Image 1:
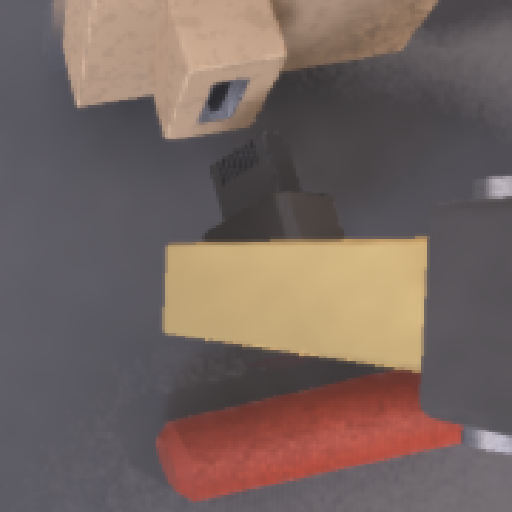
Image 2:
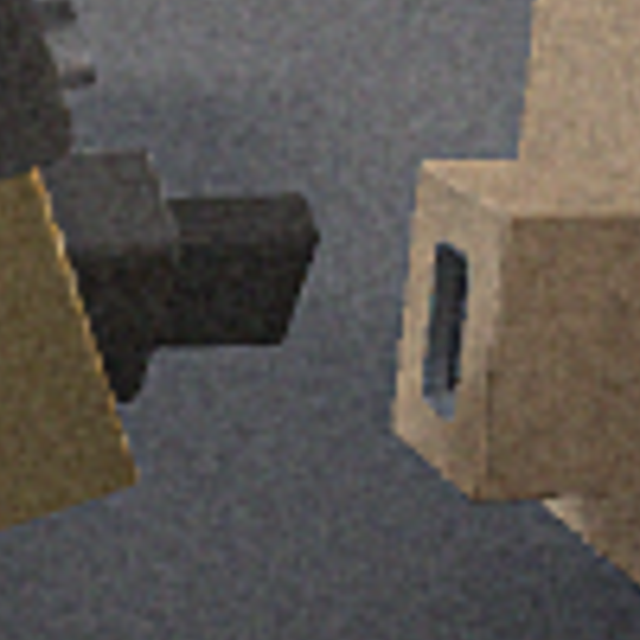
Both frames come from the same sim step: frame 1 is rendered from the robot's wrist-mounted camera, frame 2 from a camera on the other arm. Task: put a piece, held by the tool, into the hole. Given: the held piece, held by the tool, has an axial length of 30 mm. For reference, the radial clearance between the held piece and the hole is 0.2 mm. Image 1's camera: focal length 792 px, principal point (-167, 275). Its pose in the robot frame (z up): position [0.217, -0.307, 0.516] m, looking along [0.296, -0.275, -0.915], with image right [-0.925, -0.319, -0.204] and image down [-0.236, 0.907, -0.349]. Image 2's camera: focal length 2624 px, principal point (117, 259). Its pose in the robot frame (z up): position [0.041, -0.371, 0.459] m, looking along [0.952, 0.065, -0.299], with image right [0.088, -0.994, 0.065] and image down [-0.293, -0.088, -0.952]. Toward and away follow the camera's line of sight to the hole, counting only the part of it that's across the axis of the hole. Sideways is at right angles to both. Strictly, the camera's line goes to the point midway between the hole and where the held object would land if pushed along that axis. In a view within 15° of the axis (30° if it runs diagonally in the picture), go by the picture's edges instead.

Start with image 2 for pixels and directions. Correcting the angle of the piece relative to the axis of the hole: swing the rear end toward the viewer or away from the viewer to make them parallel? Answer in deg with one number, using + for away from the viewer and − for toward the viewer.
-1.2
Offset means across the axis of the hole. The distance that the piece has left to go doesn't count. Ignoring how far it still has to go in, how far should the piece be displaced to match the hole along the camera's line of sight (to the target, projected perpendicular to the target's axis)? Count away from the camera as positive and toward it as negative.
+0.9 mm
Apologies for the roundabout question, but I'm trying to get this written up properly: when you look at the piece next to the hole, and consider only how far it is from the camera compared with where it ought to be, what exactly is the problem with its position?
It's too close to the camera
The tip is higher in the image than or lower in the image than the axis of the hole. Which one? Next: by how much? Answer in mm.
4.3 mm higher
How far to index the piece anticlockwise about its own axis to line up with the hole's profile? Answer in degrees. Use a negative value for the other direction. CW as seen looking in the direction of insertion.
28.3
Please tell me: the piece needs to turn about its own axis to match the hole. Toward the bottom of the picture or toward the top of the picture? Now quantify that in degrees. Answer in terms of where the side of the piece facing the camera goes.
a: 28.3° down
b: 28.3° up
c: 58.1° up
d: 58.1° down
b
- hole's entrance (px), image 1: (222, 101)
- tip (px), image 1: (245, 150)
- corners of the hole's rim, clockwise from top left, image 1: (214, 83), (248, 77), (229, 117), (198, 123)
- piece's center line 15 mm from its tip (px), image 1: (272, 248)
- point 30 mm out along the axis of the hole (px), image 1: (279, 287)
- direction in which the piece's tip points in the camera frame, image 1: [-0.06, -0.93, 0.36]
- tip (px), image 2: (293, 269)
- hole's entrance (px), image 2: (445, 330)
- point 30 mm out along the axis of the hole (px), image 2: (4, 351)
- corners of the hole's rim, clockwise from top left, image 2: (439, 240), (470, 262), (452, 419), (422, 394)
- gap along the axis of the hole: 10.9 mm
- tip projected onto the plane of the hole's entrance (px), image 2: (448, 263)
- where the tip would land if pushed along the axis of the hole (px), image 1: (225, 85)
